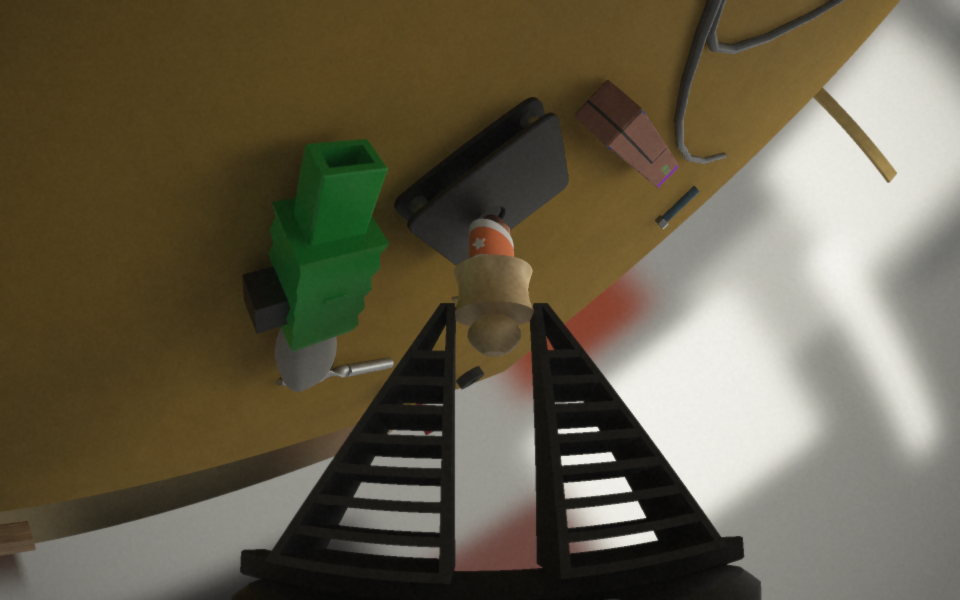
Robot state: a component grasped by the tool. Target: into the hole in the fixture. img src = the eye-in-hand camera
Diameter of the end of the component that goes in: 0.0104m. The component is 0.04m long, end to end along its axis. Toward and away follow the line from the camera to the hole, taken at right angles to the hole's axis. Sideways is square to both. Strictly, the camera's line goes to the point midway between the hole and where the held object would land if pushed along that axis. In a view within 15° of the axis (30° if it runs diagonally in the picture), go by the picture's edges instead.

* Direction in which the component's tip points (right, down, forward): [-0.01, -0.93, 0.38]
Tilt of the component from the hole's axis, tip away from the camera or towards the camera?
Away
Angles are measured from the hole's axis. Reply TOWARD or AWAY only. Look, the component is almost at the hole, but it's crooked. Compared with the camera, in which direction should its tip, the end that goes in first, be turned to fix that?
TOWARD
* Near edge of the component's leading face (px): (489,214)
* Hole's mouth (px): (488,221)
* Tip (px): (491,218)
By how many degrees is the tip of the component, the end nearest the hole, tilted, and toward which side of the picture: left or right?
30° to the right
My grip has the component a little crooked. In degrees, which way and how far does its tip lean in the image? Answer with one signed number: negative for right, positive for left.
-30°
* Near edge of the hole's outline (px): (482,214)
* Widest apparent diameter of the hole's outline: 39 px
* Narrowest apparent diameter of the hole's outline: 16 px
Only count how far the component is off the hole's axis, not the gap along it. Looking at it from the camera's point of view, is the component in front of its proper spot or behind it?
front
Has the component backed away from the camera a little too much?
No
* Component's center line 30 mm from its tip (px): (493,317)
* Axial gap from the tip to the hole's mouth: 1.4 mm
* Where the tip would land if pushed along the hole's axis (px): (488,215)
